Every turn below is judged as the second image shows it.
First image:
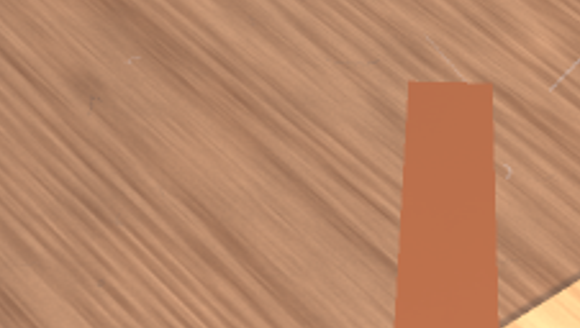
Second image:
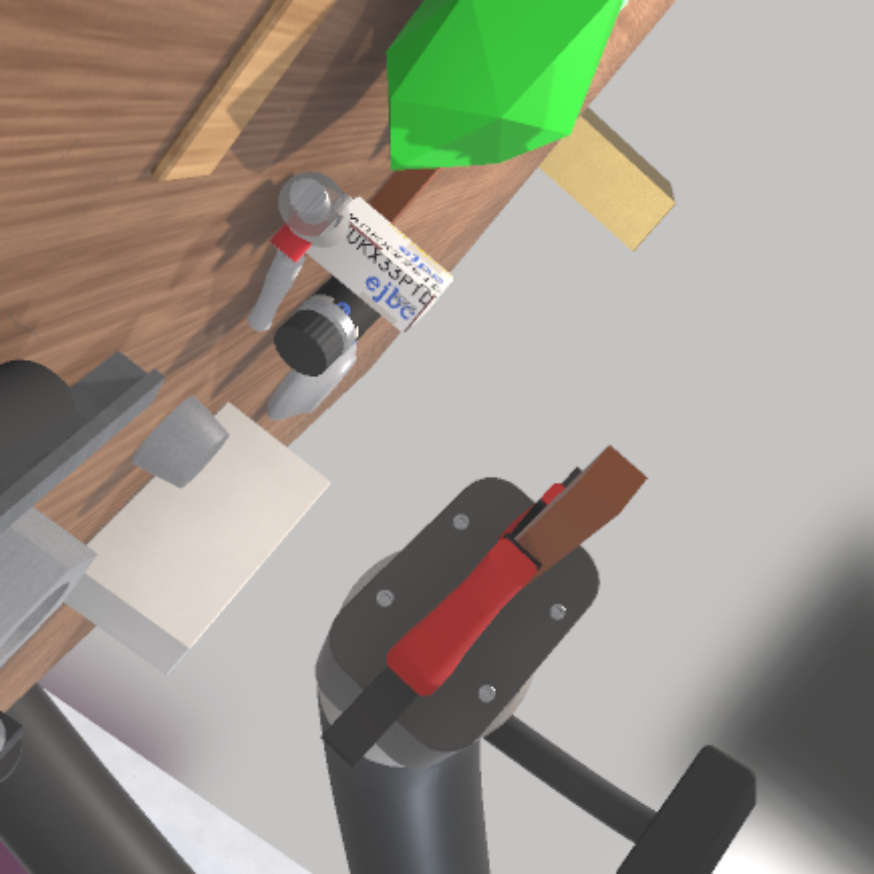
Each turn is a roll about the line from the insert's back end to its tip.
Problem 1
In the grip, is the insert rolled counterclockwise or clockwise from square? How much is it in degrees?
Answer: 3 degrees counterclockwise
